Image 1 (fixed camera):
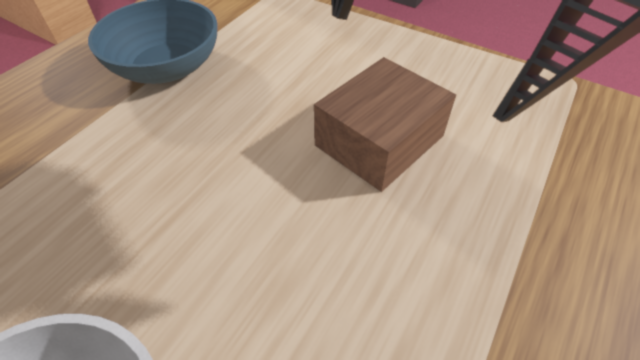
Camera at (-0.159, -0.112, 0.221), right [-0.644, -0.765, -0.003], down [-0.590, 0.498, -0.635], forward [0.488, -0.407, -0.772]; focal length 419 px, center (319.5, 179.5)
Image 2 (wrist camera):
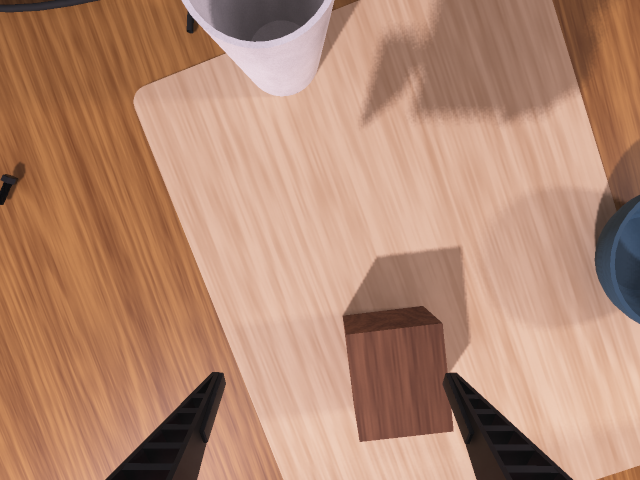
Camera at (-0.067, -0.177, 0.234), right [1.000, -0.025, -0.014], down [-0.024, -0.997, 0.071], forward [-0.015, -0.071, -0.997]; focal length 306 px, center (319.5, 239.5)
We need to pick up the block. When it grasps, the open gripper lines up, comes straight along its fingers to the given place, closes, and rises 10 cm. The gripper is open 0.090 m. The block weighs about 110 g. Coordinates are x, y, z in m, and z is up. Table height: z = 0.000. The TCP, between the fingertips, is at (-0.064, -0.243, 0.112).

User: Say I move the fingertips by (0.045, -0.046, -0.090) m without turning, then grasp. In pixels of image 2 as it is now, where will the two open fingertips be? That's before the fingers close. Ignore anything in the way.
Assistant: (330, 373) and (457, 373)

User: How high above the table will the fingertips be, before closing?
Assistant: 0.022 m

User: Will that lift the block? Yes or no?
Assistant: Yes

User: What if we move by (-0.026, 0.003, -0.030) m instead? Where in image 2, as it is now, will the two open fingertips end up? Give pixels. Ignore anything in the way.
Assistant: (194, 342) and (369, 342)

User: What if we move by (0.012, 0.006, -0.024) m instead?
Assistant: (264, 340) and (448, 340)

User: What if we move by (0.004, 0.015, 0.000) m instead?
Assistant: (233, 340) and (453, 341)

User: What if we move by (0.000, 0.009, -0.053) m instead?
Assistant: (253, 315) and (407, 315)

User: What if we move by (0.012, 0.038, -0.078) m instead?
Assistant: (278, 259) and (415, 259)

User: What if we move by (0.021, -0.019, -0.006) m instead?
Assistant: (279, 410) and (487, 411)

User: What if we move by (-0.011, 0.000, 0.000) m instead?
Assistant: (199, 377) and (417, 378)

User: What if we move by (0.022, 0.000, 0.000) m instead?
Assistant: (277, 376) and (497, 377)
